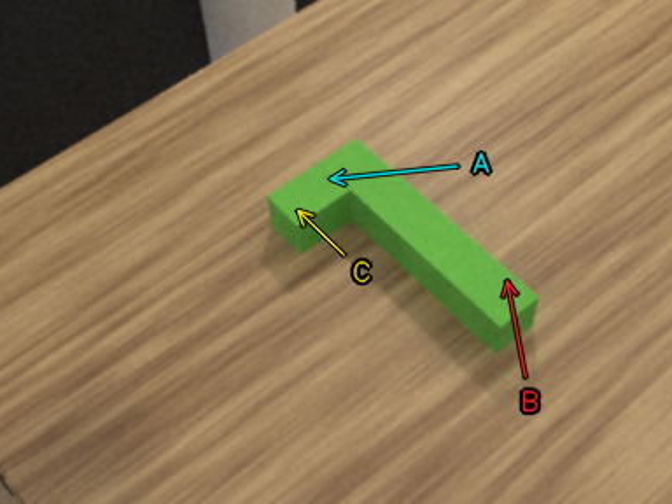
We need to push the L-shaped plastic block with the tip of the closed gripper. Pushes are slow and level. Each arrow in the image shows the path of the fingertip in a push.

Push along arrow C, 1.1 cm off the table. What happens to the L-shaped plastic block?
It slides, and turns clockwise by about 15° (seen from above).
